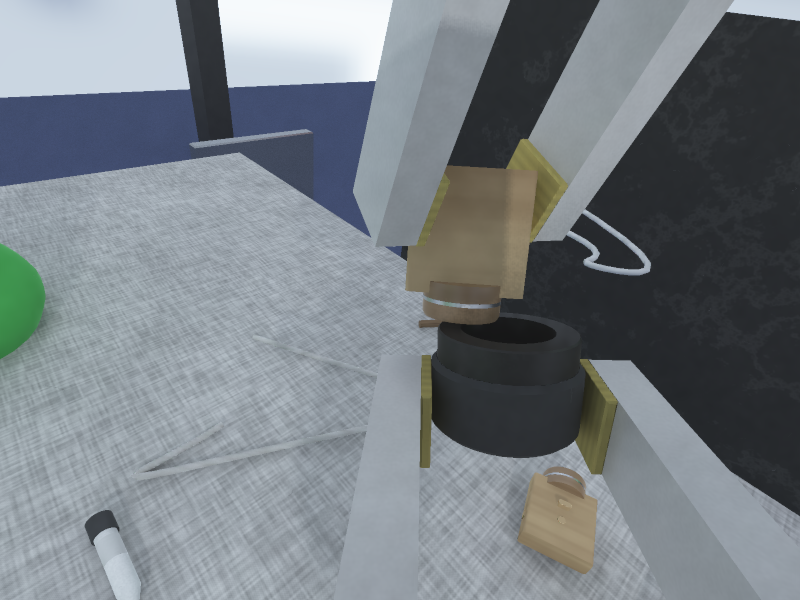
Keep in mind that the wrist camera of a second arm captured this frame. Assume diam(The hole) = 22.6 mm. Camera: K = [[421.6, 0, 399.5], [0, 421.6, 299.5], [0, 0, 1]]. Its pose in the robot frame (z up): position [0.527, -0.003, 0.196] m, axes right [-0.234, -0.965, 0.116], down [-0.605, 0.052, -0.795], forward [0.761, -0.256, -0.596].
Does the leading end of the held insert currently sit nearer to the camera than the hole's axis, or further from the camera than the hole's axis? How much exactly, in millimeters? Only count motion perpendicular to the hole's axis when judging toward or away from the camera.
further, 7.9 mm
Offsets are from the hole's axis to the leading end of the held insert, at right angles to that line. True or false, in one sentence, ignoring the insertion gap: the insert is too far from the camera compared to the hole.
True, it is too far from the camera.
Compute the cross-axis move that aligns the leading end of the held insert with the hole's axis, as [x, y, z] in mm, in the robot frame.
[-11.3, -7.1, 5.3]
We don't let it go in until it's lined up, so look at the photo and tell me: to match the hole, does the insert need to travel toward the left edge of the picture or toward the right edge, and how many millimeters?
Toward the right edge, 11.9 mm
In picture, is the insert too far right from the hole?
No
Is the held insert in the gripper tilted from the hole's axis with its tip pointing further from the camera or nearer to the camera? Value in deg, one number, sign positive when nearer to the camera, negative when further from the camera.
2
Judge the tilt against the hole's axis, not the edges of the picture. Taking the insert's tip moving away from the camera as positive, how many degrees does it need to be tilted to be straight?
2°
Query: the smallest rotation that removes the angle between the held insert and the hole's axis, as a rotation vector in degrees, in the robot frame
[-3, -1, 1]
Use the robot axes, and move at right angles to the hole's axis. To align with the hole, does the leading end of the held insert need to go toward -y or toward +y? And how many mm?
-y, 7.1 mm
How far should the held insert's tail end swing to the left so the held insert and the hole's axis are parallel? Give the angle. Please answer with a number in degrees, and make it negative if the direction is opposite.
3
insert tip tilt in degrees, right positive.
-3
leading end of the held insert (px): (460, 315)
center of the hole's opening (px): (507, 328)
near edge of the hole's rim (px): (509, 343)
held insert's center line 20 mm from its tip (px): (467, 239)
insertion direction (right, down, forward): [-0.01, 0.98, 0.22]
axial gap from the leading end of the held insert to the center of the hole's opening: 0.7 mm
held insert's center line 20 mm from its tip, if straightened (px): (462, 239)
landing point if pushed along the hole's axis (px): (459, 317)
